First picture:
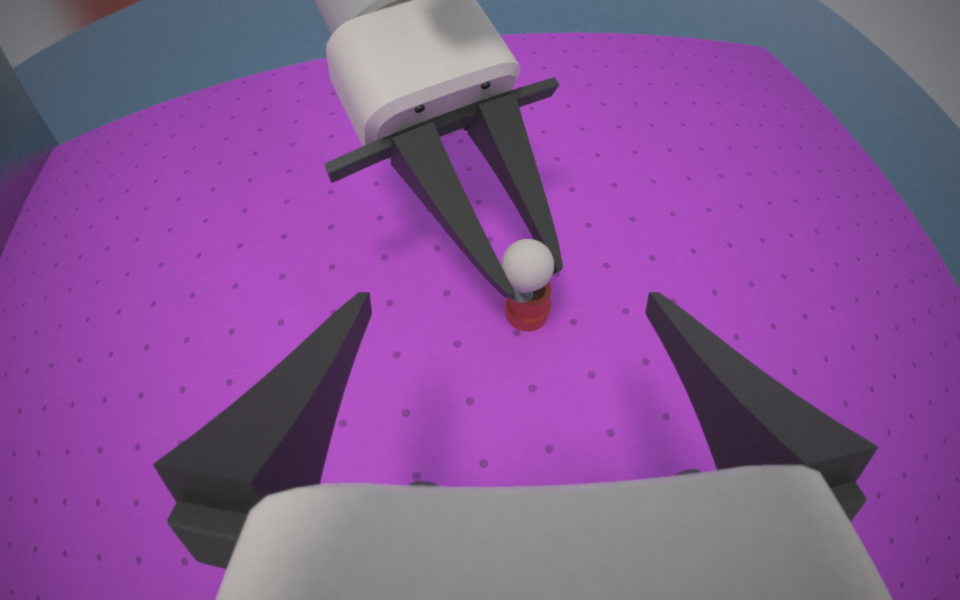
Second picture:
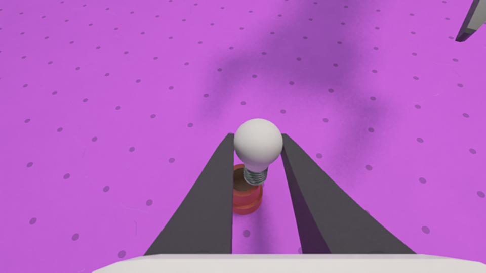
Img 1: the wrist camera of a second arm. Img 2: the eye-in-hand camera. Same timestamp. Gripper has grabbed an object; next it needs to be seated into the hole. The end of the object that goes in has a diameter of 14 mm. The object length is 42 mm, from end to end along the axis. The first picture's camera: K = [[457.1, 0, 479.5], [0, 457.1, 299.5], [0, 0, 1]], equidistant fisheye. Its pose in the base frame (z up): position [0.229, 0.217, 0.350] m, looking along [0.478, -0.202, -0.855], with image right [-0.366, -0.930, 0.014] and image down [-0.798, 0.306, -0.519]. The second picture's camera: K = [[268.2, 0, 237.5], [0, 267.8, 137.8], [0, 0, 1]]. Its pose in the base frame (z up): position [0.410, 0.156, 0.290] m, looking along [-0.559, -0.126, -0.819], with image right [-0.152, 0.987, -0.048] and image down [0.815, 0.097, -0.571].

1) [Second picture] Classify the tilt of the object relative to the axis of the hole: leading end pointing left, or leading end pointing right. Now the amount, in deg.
Left, 2.8 deg

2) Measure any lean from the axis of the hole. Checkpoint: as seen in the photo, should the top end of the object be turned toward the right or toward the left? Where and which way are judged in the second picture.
left

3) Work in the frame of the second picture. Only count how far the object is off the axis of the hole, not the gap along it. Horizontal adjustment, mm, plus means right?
-7.8 mm

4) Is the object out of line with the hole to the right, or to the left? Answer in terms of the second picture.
right

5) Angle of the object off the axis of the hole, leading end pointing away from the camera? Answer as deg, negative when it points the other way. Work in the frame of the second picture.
-7.0
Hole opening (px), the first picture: (531, 288)
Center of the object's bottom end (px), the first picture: (520, 291)
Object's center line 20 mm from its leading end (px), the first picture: (525, 274)
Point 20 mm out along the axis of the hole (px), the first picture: (536, 266)
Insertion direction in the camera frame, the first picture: [-0.01, 0.52, 0.85]
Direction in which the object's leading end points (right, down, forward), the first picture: [-0.03, 0.40, 0.91]
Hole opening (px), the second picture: (242, 179)
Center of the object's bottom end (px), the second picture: (255, 175)
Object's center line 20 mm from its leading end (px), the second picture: (257, 154)
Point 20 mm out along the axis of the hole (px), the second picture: (240, 162)
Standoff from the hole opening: 3.4 mm
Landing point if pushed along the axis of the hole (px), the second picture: (255, 178)
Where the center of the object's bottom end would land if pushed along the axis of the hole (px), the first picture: (520, 295)
